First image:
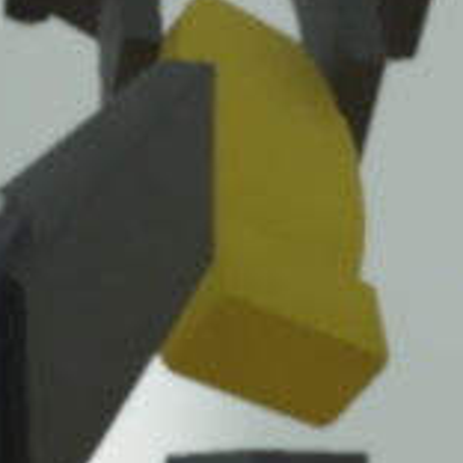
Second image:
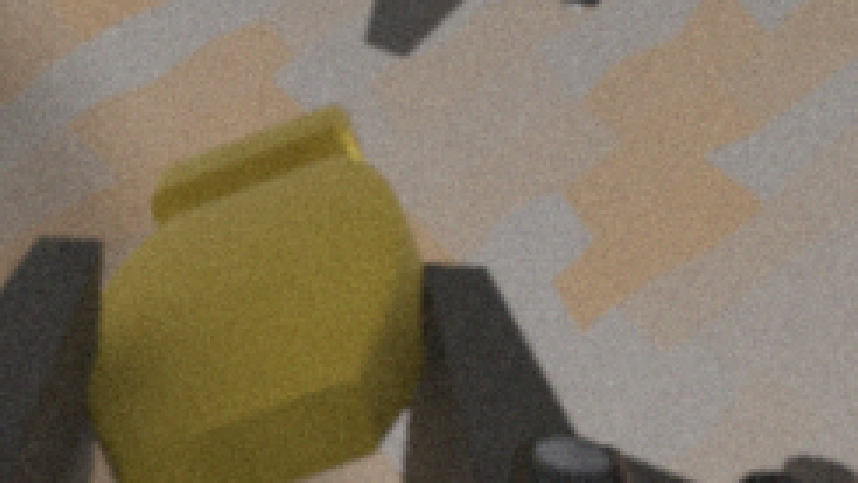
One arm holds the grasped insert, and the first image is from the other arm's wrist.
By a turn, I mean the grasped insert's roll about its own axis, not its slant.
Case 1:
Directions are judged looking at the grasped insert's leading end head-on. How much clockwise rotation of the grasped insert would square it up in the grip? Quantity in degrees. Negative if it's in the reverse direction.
-26
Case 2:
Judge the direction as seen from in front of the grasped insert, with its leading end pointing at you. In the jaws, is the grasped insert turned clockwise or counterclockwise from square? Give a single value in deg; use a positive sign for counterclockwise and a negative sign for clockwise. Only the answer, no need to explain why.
-26
